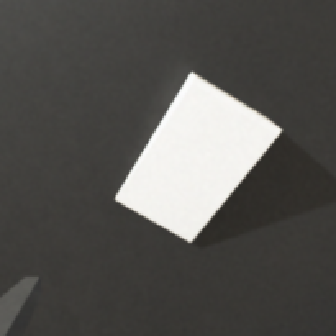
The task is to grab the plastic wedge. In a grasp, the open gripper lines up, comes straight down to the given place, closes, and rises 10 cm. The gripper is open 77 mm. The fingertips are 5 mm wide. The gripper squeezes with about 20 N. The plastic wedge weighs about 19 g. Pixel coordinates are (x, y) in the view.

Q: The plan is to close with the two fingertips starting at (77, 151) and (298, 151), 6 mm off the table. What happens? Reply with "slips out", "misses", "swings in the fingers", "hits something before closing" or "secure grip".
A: secure grip
